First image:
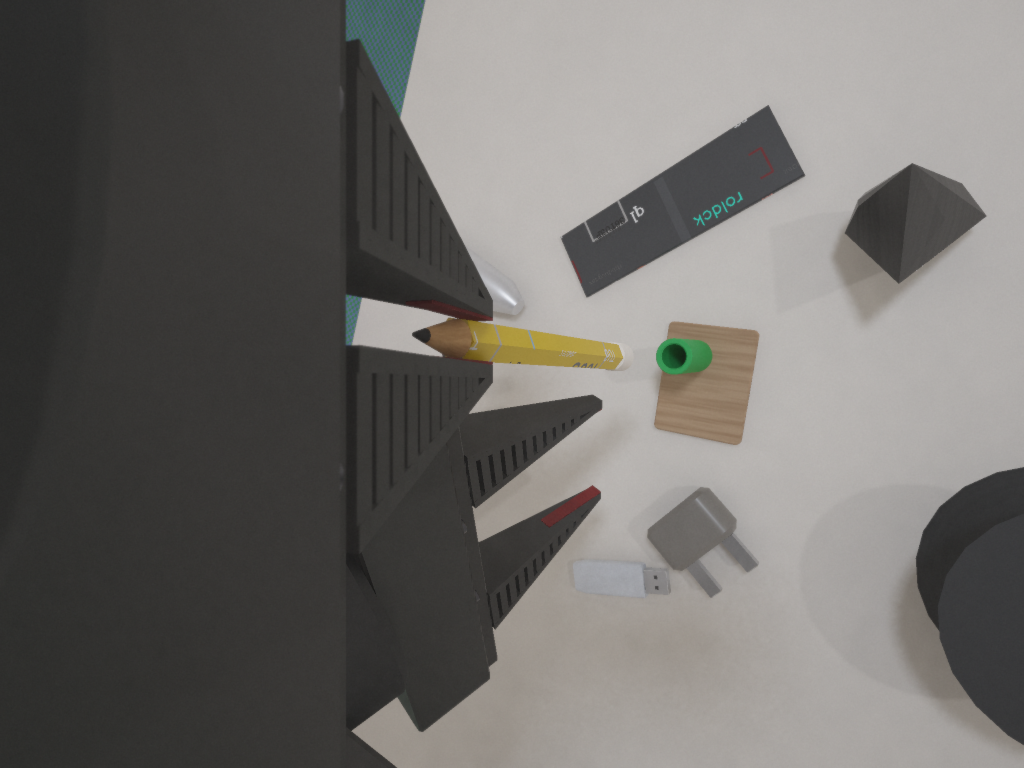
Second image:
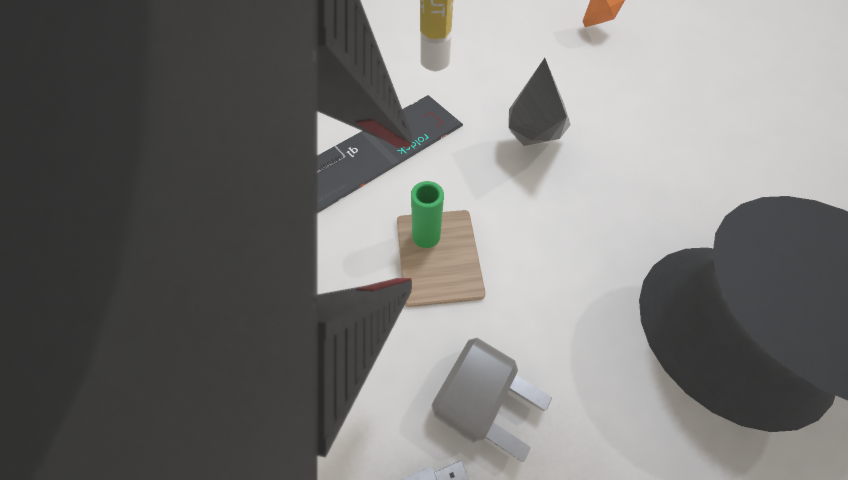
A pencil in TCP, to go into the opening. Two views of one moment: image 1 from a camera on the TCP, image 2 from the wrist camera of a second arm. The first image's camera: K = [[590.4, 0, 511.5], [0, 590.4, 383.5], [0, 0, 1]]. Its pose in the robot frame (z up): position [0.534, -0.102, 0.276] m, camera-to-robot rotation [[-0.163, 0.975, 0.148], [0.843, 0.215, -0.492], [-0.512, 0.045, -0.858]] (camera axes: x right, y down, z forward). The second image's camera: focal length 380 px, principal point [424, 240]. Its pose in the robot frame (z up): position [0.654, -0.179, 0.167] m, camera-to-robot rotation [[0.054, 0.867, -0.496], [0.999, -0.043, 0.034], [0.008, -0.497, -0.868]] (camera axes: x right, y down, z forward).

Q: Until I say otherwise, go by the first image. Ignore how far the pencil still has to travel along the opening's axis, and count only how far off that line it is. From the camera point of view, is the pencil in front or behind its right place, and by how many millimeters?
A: In front, 1.3 mm
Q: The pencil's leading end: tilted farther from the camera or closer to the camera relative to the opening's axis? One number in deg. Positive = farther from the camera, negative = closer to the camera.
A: 0
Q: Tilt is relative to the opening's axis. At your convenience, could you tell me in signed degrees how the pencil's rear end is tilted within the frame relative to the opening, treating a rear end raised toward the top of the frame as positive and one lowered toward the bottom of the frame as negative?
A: +3°
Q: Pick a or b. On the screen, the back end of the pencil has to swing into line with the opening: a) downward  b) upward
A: a
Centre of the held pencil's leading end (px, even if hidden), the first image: [621, 357]
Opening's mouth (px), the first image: [673, 356]
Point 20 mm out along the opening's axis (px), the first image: [659, 356]
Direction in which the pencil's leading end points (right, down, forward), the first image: [0.51, 0.00, 0.86]
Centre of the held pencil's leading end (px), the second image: [435, 64]
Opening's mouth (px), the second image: [427, 193]
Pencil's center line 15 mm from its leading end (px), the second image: [436, 14]
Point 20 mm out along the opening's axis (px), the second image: [428, 164]
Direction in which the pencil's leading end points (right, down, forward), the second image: [0.00, 0.53, 0.84]
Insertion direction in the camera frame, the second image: [-0.01, 0.50, 0.87]
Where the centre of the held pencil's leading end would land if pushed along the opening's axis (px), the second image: [430, 193]
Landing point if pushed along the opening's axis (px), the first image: [676, 356]
